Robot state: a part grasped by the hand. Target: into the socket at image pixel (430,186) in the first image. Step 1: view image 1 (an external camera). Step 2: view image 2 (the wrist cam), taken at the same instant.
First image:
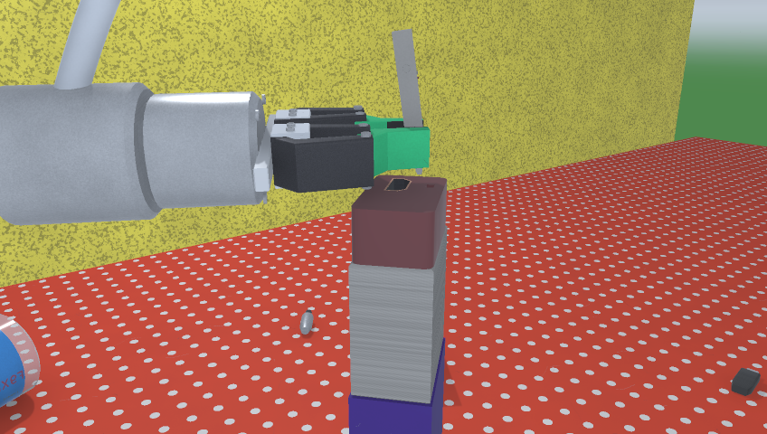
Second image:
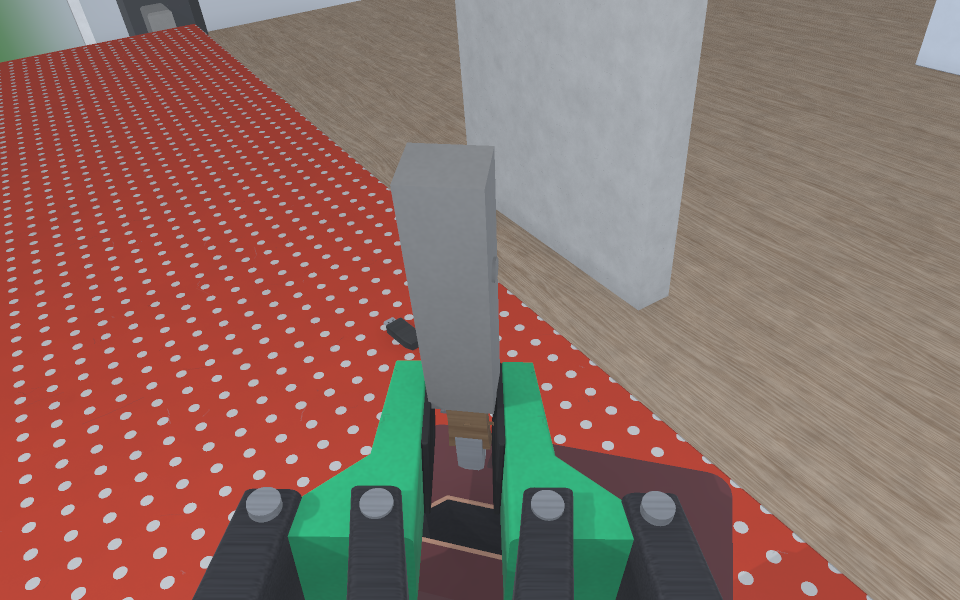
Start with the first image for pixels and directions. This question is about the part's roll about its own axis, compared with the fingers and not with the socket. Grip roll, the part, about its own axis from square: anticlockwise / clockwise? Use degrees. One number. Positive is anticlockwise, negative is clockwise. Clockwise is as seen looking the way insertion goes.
-8
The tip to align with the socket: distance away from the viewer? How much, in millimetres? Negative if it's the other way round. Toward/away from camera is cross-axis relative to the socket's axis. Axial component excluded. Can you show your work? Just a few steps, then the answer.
The first image: tip at (419, 173), socket at (430, 186)
The second image: tip at (472, 465), socket at (501, 462)
Let g be the gap along the axis, d the offset away from the first image's camera, and s the offset to the right in the first image
s ≈ -5.3 mm
In the first image it looks 6.0 mm out along the axis: 0.97 g + 0.25 d = 6.0
In the second image it looks -5.6 mm across the axis (right is positive): -0.98 d + 0.2 s = -5.6
Solving: g = 5.0 mm, d = 4.6 mm
=> -4.6
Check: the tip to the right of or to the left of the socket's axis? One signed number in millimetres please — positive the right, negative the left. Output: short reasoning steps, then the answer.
Tip at (419, 173), socket at (430, 186)
Gap along the axis ≈ 5.0 mm
Pushed straight in, it lands at (419, 183)
Its miss has a component of 10.7 px to the left
Scale that way ≈ 2.02 px/mm
Offset = 10.7 / 2.02 = 5.3 mm
=> -5.3
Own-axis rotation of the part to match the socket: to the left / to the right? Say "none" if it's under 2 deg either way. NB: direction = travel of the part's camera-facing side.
left
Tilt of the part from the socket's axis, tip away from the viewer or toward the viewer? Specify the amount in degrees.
away, 3 deg
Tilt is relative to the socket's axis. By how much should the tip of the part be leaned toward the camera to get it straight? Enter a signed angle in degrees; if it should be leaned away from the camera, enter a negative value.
3°
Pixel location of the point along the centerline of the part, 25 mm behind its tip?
(413, 124)
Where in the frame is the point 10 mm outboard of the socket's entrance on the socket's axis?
(430, 166)
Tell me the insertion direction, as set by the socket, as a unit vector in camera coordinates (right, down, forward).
[0.00, 0.95, 0.30]
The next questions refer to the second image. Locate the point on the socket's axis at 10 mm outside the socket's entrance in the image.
(499, 429)
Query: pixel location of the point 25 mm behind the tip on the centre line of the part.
(465, 387)
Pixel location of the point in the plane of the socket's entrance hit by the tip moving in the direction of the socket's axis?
(474, 481)
